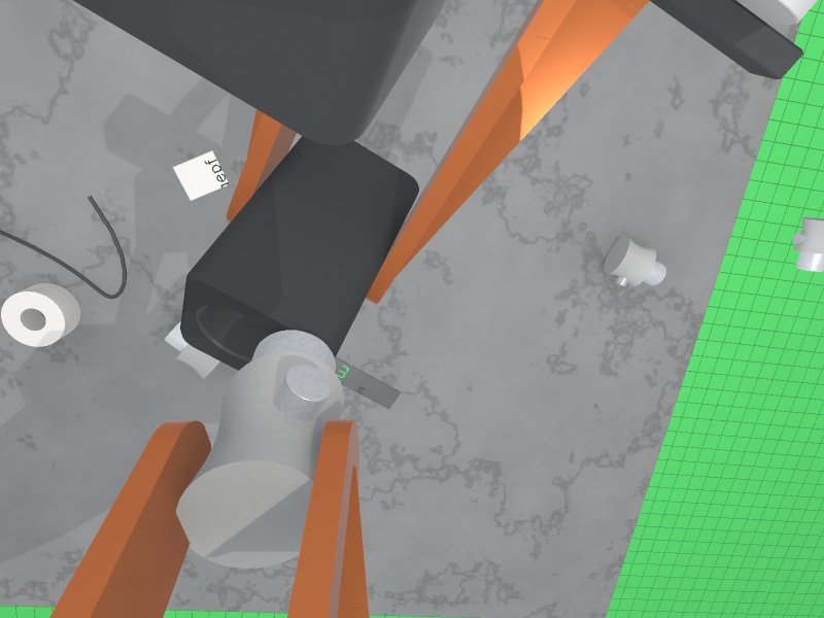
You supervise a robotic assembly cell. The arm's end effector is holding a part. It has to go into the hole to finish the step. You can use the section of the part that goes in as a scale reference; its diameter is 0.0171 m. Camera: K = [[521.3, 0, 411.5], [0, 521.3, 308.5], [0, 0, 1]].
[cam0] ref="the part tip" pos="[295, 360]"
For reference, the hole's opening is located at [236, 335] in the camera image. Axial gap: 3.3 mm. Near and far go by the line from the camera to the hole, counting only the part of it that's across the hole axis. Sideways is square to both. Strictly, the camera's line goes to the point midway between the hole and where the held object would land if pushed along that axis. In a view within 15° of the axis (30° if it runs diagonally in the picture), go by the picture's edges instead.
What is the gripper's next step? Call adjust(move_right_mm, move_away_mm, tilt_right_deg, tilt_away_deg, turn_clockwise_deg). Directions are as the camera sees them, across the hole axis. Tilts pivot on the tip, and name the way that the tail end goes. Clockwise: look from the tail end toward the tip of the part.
adjust(-13.5, 10.2, -8, 22, 0)
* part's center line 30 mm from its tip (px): [262, 479]
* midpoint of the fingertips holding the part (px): [270, 434]
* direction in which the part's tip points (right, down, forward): [0.00, -0.58, 0.82]
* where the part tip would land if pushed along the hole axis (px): [302, 348]
